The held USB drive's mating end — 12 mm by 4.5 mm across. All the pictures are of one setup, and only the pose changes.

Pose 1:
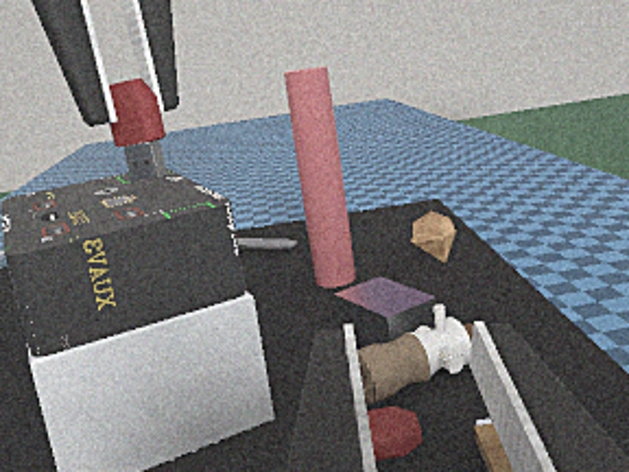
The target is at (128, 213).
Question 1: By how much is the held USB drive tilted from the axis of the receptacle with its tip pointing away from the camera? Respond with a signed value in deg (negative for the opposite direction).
-4.2
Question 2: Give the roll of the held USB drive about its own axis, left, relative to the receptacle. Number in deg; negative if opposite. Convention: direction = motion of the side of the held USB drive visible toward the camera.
-36.4
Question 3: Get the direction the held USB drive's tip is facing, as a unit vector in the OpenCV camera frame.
[0.19, 0.97, 0.17]

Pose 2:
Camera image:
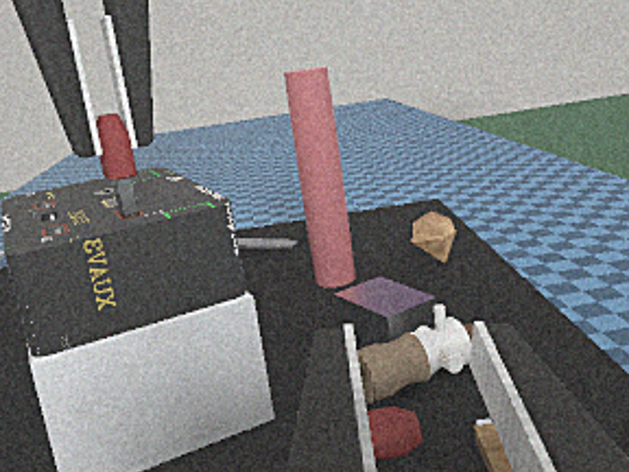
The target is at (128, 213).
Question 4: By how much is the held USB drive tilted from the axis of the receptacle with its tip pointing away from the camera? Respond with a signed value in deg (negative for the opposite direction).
0.0
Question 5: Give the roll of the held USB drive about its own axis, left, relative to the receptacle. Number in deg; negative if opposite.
0.0
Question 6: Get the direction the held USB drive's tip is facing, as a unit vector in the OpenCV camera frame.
[0.14, 0.97, 0.22]

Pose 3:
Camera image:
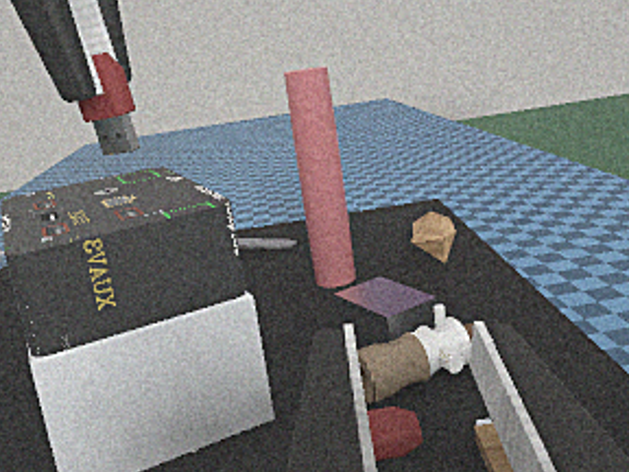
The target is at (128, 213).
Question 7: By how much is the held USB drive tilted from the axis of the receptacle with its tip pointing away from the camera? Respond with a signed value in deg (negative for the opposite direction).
1.1
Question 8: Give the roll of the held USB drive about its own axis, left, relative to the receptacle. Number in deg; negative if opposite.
-42.3
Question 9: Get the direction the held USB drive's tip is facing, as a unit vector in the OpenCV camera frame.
[0.23, 0.94, 0.27]
